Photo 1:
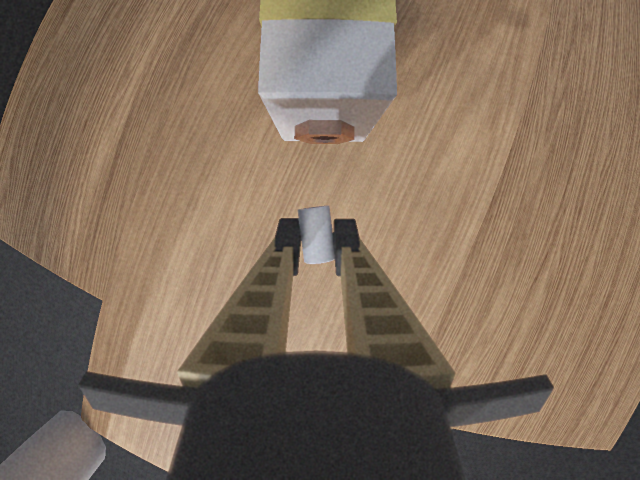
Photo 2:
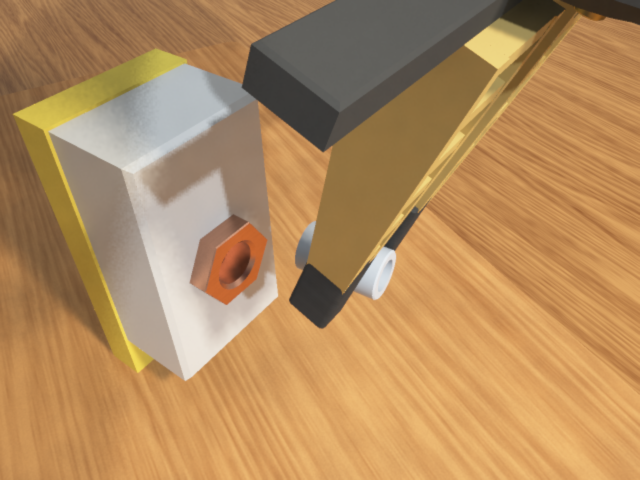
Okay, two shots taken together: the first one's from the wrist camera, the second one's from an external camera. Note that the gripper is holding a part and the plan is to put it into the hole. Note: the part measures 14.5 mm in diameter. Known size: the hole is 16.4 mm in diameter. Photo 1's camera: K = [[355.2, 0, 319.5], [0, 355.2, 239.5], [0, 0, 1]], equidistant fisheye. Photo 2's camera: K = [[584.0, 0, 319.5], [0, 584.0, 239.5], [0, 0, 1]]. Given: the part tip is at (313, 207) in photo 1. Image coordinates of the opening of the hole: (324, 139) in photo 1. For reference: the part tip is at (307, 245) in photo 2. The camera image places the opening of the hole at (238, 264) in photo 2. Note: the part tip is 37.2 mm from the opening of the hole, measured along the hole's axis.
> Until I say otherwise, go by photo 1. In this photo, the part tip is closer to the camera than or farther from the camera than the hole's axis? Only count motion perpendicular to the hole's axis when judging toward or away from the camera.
closer

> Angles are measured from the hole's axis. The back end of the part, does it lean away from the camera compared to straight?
Yes

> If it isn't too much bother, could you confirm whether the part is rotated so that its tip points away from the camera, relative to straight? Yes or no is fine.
No

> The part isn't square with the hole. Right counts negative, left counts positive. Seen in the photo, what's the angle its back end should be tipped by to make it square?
7.5°
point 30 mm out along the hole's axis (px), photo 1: (324, 194)
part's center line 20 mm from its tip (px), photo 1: (318, 251)
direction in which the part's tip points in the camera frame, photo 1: [-0.12, -0.98, -0.13]
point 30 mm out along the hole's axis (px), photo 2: (304, 301)
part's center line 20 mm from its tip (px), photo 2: (371, 270)
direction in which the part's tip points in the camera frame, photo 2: [-0.87, -0.34, 0.35]
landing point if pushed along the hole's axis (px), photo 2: (214, 198)
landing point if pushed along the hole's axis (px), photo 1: (314, 125)

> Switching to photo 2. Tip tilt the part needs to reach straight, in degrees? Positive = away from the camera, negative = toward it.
+6.3°

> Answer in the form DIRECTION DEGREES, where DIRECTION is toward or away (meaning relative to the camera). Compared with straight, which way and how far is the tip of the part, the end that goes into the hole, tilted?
toward 6.3
